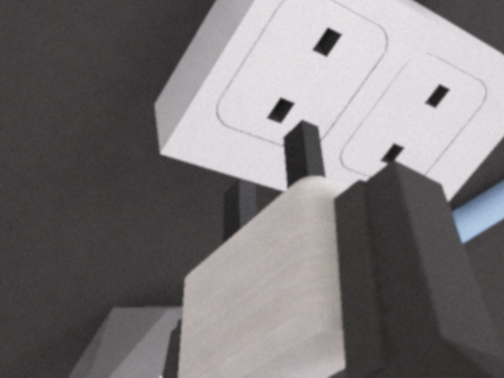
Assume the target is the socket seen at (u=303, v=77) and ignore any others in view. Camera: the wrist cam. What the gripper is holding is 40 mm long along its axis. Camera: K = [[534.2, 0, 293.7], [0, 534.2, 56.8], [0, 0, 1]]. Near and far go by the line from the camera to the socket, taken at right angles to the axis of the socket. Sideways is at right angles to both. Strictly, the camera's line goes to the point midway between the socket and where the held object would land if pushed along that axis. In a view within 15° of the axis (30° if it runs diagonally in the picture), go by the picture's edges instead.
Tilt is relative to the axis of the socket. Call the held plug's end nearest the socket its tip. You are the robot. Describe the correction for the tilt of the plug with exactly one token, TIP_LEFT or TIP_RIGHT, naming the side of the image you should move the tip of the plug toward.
TIP_LEFT
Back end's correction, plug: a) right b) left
a
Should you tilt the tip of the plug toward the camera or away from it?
away
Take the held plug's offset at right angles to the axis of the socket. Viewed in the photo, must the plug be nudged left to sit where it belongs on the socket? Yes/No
No
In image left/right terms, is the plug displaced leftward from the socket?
Yes
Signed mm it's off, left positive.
15 mm
